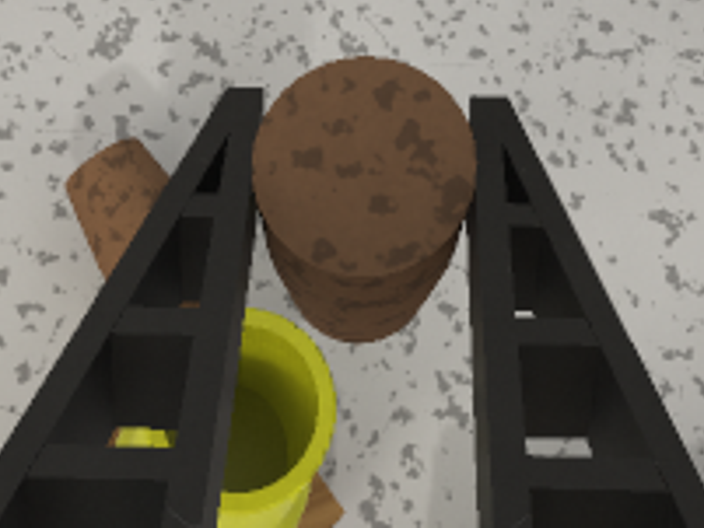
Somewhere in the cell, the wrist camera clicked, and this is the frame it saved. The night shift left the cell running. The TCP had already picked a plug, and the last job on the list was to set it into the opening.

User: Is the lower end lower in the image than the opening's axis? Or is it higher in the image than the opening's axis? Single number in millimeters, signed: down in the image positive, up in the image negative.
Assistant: -4

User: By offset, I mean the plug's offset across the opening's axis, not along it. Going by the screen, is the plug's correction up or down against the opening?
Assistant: The correction is down on the screen.

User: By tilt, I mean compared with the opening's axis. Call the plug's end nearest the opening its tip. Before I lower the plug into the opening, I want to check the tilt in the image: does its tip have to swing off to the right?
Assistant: No

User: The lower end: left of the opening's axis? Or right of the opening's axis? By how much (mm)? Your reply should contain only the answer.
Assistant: right, 7 mm

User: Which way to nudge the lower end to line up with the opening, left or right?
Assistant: left
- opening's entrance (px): [241, 406]
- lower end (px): [360, 268]
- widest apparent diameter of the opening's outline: 168 px
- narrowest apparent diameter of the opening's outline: 154 px
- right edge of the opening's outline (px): [318, 410]
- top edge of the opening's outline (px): [247, 325]
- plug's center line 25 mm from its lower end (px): [364, 178]
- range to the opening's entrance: 20.4 cm
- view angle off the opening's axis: 13°

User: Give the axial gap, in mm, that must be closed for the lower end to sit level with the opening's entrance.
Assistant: Can't tell exactly from nearly end-on: about 34 to 55 mm. A look from the side would help.
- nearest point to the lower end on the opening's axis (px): [290, 300]
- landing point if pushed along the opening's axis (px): [298, 378]
